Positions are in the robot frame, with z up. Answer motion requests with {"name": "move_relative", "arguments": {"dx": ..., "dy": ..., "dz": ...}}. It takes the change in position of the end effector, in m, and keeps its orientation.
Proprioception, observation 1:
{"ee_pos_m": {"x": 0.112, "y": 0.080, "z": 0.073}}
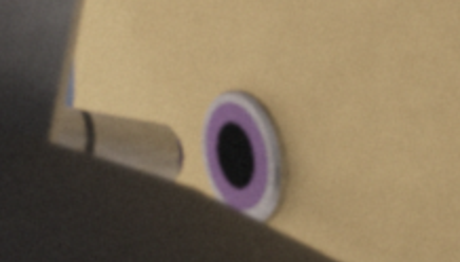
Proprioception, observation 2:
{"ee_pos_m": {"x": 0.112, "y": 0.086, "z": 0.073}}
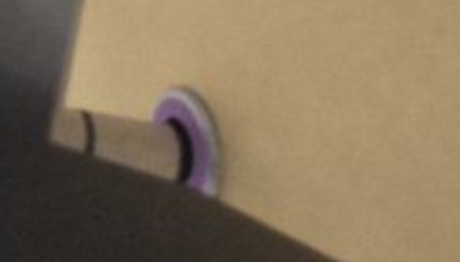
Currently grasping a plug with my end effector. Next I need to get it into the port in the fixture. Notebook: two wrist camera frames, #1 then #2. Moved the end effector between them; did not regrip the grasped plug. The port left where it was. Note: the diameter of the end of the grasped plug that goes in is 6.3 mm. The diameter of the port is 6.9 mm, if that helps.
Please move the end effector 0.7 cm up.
{"name": "move_relative", "arguments": {"dx": 0.000, "dy": 0.000, "dz": 0.007}}
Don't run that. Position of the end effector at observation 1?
{"x": 0.112, "y": 0.080, "z": 0.073}
